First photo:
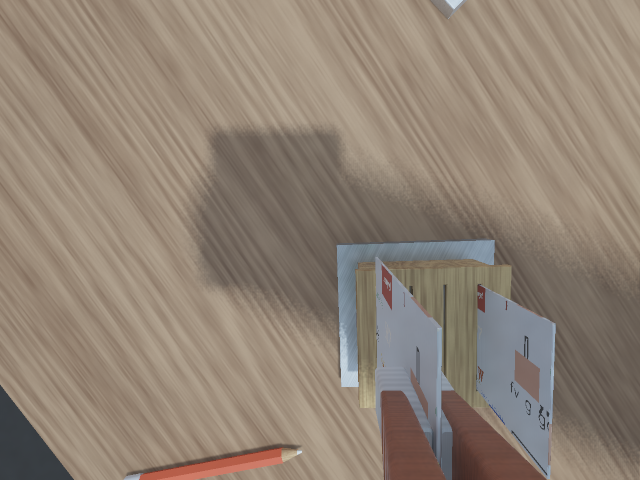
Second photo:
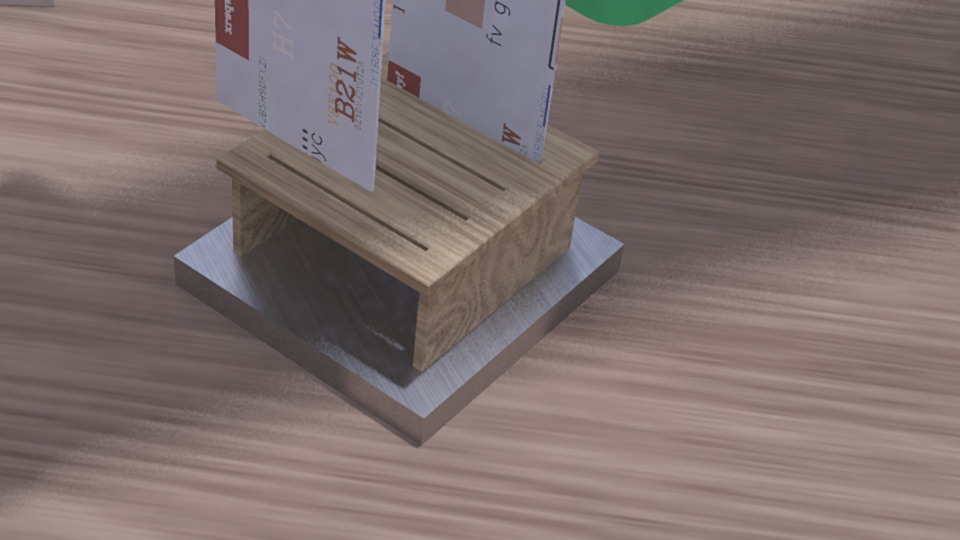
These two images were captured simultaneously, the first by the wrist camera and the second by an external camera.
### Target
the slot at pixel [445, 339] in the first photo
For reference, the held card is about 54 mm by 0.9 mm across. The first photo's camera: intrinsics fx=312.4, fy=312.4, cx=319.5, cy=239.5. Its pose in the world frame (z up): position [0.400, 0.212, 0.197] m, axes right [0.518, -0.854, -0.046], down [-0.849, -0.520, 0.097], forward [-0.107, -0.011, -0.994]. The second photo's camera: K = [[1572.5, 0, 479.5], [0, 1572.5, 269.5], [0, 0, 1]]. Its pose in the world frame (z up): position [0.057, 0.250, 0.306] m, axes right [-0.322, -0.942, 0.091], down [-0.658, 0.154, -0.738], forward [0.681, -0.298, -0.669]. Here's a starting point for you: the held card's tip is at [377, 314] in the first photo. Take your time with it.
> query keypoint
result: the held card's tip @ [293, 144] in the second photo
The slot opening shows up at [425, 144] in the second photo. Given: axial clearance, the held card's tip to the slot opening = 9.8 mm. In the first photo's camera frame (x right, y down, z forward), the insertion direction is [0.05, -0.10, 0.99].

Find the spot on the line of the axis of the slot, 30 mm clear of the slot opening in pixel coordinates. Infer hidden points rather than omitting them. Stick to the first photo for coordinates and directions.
[471, 370]
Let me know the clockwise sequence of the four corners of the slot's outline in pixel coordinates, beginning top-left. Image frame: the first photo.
[443, 286], [446, 286], [446, 390], [443, 390]
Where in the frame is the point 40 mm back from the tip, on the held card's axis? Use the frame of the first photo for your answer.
[393, 354]
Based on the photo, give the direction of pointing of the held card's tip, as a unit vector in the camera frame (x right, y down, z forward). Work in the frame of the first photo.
[0.05, -0.10, 0.99]
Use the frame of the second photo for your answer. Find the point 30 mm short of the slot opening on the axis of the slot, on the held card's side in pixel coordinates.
[433, 52]
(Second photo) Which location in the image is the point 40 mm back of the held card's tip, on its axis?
[295, 13]
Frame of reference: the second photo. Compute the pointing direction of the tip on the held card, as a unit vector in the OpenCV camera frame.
[-0.09, 0.74, 0.67]
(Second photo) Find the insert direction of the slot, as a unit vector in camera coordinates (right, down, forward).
[-0.09, 0.74, 0.67]
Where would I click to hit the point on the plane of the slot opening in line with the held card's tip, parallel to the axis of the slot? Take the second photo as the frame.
[293, 174]
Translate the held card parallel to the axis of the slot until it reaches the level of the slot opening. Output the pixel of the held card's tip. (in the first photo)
[374, 307]
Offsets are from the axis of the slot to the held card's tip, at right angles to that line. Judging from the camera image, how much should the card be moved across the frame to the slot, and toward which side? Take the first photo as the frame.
35.0 mm toward the right
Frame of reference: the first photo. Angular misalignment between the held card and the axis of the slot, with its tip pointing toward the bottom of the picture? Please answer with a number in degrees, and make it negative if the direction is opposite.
0
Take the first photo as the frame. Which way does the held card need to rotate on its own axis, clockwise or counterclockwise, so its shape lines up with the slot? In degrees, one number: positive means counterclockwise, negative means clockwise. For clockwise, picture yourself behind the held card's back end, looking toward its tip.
0
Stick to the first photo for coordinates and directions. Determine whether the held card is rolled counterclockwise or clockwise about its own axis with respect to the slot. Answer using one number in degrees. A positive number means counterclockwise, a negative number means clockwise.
0
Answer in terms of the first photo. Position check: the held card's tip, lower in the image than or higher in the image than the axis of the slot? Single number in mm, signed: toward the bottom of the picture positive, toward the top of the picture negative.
-15.4
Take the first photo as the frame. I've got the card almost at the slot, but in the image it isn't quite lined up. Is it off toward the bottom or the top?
top
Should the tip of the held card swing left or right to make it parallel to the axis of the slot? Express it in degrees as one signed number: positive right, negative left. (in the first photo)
0
